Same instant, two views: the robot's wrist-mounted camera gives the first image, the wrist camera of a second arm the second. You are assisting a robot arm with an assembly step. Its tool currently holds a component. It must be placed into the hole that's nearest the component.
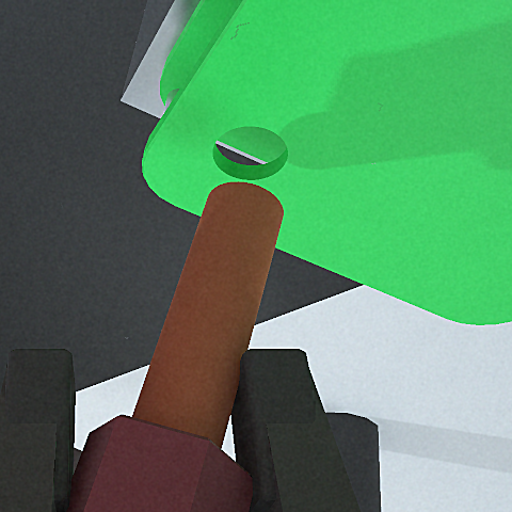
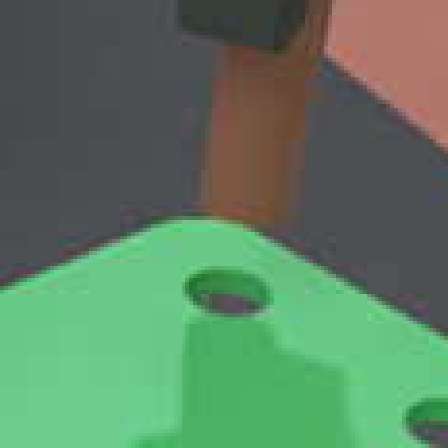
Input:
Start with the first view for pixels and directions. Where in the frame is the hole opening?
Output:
(249, 154)

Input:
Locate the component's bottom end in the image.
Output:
(244, 208)

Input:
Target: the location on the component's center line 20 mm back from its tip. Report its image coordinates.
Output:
(210, 319)

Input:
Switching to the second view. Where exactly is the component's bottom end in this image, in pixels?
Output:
(244, 211)

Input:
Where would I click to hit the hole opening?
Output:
(227, 292)

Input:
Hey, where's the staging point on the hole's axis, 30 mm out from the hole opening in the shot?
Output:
(260, 73)

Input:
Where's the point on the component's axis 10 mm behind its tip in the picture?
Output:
(257, 133)

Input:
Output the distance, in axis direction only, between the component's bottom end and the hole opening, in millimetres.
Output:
12

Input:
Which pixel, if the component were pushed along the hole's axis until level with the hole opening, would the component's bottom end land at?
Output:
(232, 293)

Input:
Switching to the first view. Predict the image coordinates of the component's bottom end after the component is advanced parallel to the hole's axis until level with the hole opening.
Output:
(250, 151)

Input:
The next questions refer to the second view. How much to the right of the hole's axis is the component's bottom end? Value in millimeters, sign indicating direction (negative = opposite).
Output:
1

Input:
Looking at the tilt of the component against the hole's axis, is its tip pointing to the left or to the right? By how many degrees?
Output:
0 deg

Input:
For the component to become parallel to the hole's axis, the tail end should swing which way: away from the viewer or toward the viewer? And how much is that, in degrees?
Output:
9 deg toward
